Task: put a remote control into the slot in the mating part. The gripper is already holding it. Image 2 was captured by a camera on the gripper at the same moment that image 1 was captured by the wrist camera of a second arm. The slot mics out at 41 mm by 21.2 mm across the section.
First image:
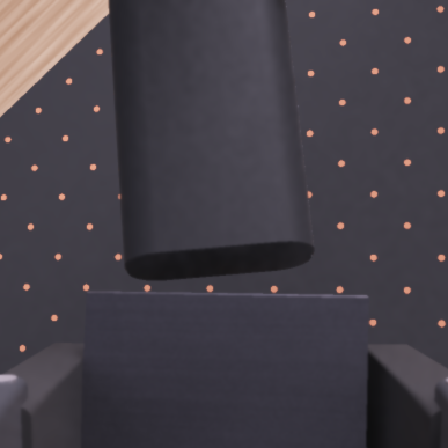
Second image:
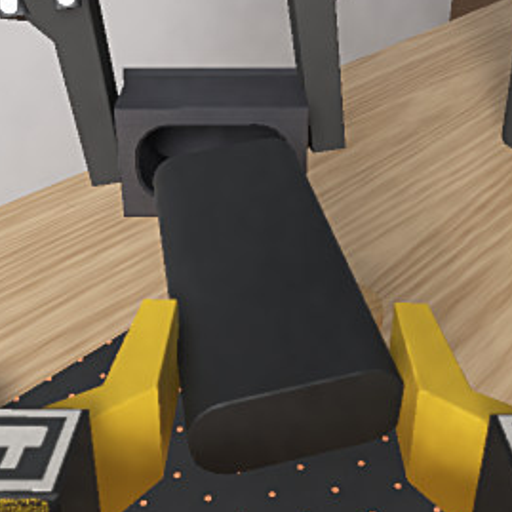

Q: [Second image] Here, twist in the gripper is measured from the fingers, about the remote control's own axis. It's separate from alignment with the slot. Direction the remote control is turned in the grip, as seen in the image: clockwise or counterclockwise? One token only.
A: counterclockwise

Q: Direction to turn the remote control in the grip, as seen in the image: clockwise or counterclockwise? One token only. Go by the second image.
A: clockwise

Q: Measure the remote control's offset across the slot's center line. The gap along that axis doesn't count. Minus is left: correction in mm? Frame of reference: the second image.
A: -3.5 mm

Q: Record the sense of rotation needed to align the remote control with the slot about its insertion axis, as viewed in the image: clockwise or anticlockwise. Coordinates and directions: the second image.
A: clockwise

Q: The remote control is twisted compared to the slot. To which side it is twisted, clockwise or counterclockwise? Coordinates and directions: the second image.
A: Counterclockwise

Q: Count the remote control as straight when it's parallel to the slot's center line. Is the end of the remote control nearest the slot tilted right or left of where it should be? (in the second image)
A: left

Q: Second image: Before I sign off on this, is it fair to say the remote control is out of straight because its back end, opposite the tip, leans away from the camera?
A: Yes

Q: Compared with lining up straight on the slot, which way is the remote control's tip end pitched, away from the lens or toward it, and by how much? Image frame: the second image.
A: Toward the lens, 6.3°
